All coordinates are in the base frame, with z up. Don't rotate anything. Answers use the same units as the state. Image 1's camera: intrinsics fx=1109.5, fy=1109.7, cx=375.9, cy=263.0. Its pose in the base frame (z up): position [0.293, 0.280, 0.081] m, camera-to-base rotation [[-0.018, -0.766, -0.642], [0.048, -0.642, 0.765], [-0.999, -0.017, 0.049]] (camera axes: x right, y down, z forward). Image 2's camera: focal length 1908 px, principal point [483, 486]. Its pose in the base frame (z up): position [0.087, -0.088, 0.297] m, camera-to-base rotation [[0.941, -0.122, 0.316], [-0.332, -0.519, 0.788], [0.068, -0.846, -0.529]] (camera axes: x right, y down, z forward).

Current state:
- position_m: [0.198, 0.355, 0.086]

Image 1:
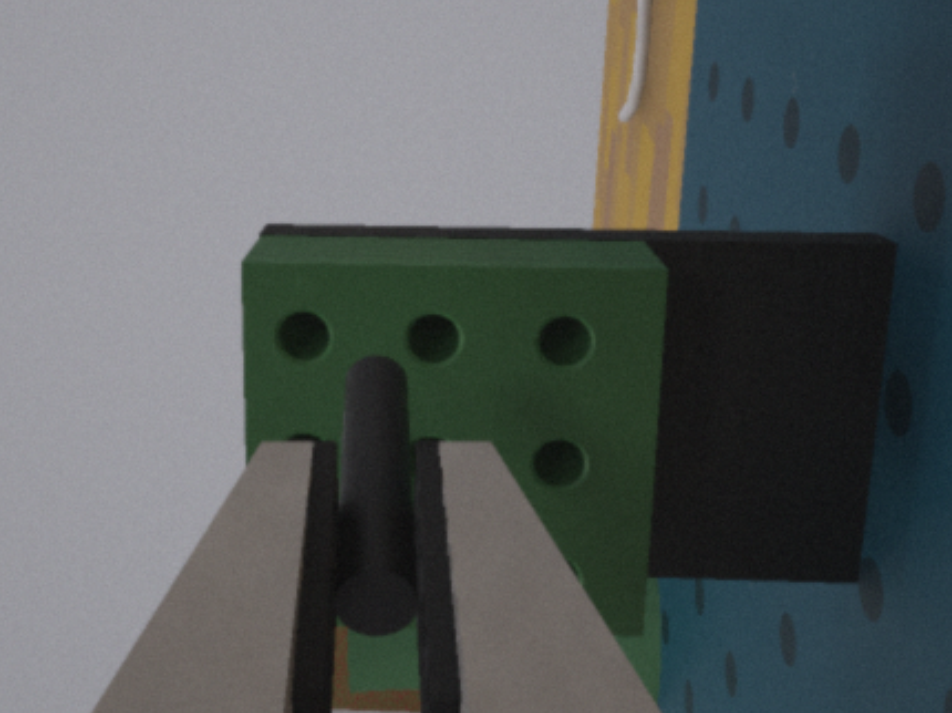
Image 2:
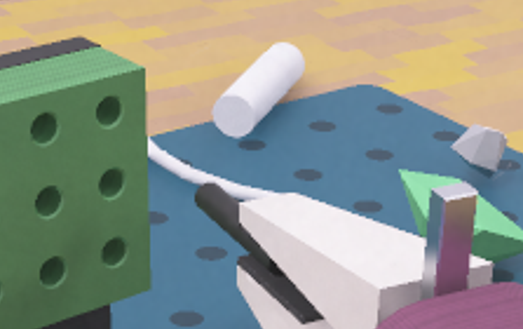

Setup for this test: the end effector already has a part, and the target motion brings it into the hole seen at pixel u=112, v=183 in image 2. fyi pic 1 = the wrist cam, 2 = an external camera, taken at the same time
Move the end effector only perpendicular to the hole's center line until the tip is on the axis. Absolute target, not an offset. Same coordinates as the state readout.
[0.193, 0.353, 0.079]
